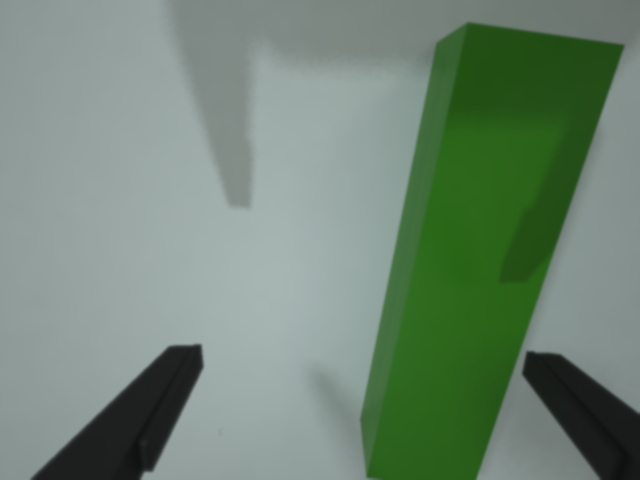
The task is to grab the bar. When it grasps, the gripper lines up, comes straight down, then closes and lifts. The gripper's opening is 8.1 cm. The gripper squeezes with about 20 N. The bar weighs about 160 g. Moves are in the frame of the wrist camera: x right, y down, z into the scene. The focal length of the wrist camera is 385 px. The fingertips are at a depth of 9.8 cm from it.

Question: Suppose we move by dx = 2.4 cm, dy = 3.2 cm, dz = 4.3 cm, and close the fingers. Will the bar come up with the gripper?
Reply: Yes
